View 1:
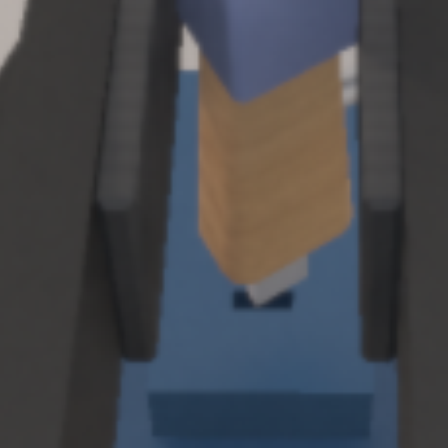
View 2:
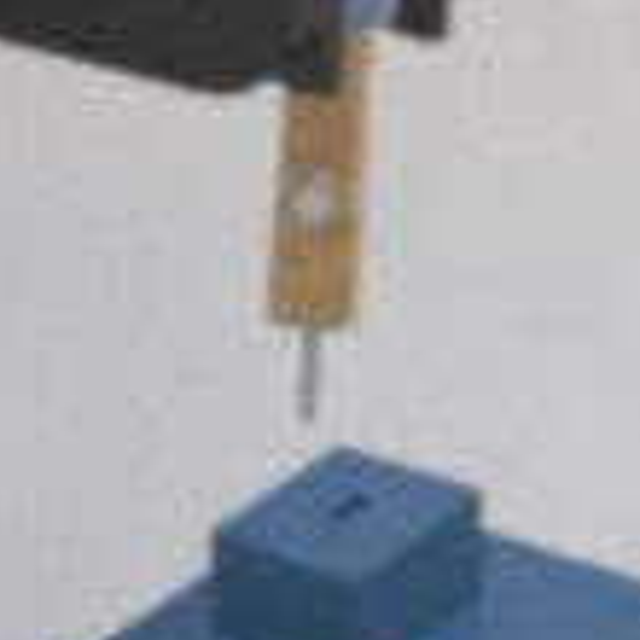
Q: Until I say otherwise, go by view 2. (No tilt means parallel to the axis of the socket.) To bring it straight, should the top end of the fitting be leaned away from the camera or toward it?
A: Lean it 2 degrees away from the camera.
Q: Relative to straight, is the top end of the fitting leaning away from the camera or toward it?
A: It leans 2 degrees toward the camera.
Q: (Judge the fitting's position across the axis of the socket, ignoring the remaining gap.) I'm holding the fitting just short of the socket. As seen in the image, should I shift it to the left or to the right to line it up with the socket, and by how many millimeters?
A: To the right, 2.8 mm
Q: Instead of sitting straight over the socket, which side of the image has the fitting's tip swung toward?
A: Left
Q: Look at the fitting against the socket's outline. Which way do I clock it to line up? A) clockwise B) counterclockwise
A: A
